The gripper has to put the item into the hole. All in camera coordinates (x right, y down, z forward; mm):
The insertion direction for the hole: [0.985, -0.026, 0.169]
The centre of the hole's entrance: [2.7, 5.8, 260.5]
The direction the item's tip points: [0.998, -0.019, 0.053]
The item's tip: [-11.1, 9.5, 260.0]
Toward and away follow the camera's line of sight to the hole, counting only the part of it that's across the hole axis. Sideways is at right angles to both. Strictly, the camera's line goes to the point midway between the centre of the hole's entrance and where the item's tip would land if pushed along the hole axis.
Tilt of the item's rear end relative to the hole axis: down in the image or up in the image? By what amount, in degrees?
up, 1°

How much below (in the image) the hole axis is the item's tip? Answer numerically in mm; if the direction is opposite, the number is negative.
3.3

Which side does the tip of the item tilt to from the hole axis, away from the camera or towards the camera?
towards
